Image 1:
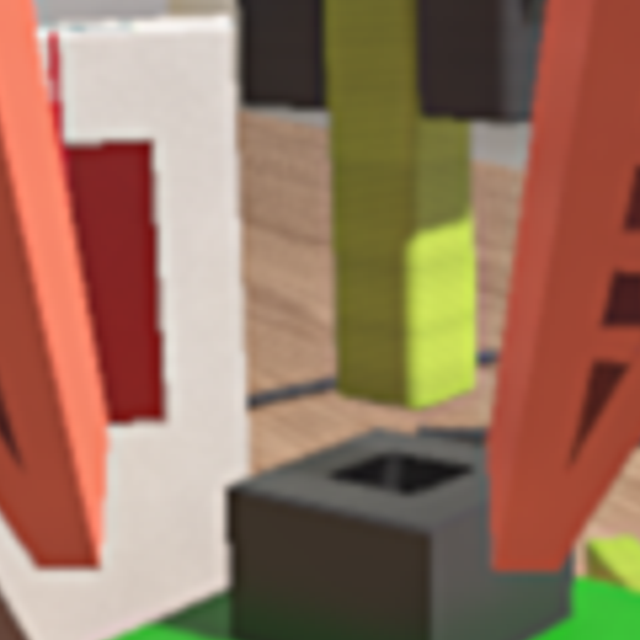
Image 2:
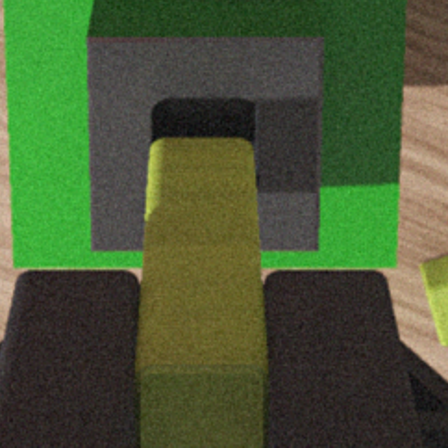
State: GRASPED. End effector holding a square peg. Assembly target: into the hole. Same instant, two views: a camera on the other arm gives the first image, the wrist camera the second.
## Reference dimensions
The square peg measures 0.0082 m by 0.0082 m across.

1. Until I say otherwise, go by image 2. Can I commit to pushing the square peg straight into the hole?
Yes. It's lined up and straight, so guide it straight in.
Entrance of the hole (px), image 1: (401, 472)
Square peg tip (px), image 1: (405, 394)
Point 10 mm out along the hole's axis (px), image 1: (399, 346)
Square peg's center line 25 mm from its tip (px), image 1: (399, 66)
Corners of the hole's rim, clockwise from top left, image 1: (318, 477), (389, 449), (483, 467), (414, 497)
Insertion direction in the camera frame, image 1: [0.03, 0.94, 0.35]
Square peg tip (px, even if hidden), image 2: (201, 183)
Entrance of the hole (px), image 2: (205, 148)
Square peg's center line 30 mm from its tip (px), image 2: (201, 388)
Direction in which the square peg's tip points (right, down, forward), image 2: [0.00, -0.30, 0.95]
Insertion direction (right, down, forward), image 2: [0.00, -0.30, 0.95]
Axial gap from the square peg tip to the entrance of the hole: 6.2 mm
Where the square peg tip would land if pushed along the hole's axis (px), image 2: (201, 151)
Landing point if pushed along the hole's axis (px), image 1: (406, 472)

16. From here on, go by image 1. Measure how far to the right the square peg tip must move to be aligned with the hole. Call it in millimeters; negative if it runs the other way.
-0.4

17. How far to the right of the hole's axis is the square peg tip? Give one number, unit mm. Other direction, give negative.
0.4
